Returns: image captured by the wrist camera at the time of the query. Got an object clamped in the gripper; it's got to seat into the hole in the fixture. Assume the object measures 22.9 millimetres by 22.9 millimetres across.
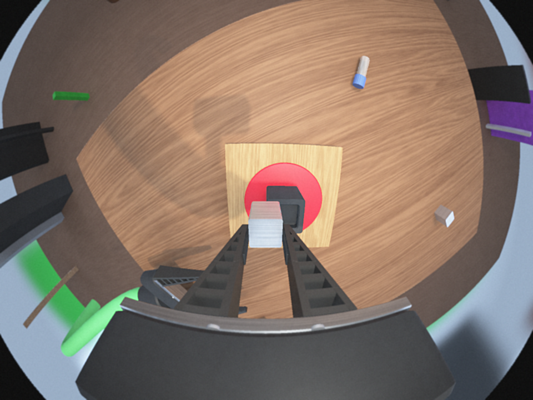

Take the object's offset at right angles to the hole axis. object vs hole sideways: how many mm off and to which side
17.1 mm, left
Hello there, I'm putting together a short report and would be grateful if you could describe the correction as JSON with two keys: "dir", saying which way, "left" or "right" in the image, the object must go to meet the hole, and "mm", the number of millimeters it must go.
{"dir": "right", "mm": 17.1}
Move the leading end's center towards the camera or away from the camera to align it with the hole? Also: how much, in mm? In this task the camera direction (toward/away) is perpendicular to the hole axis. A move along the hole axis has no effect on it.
10.8 mm away
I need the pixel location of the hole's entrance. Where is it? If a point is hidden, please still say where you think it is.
(285, 217)
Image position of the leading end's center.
(265, 214)
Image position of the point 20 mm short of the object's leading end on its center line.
(265, 225)
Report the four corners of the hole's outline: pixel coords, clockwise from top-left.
(272, 205), (299, 205), (297, 228), (272, 228)
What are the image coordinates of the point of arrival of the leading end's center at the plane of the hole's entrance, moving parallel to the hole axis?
(265, 208)
